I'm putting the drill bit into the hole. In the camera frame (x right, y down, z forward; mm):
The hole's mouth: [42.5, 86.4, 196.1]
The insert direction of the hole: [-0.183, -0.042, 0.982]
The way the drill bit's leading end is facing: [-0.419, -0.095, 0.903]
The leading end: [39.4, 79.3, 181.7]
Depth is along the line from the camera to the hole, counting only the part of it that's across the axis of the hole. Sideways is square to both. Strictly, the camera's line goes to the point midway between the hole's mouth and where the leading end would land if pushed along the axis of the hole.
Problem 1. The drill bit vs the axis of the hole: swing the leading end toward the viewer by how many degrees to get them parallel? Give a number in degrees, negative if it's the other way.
-12
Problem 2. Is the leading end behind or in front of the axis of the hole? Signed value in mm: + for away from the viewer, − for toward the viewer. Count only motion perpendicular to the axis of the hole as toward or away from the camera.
-9.5
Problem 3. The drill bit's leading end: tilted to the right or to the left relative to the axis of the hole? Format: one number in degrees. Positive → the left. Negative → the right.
9
